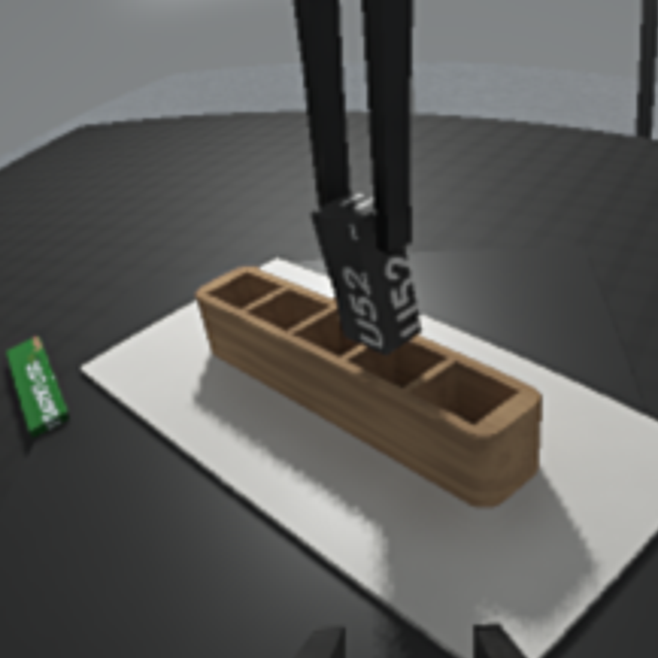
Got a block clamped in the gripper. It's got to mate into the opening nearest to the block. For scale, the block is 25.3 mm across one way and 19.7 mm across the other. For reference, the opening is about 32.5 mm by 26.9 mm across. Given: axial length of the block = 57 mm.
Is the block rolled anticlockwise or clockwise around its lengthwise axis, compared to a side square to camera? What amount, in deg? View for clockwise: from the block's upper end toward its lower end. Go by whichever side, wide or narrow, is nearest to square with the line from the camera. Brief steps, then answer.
Across its lower end, its midline runs from [367, 346] to [400, 325]
Square to the camera, that would run from [362, 341] to [405, 330]
So it's rolled about 34° anticlockwise
Answer: 34° anticlockwise
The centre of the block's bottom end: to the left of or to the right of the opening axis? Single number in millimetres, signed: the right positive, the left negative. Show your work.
Lower end at [384, 336], opening at [396, 358]
Gap along the axis ≈ 9.8 mm
Pushed straight in, it lands at [386, 356]
Its miss has a component of 10.1 px to the left
Scale that way ≈ 2.48 px/mm
Offset = 10.1 / 2.48 = 4.1 mm
Answer: -4.1
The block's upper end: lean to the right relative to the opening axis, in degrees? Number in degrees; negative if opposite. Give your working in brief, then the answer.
Lower end at [384, 336]
50 mm back along its center line: [356, 224]
If it were straight, that would be at [370, 221]
The difference has a component of 14.6 px to the left
At about 2.79 px/mm, that's 14.6 / 2.79 = 5.2 mm
Its upper end leans asin(5.2 / 50) = 6° that way, so its lower end points to the right
Answer: -6
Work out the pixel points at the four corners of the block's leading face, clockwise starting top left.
[349, 338], [381, 317], [419, 333], [386, 356]
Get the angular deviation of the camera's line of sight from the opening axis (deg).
57
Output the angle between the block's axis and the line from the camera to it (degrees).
58
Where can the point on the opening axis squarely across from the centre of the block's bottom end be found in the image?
[394, 338]
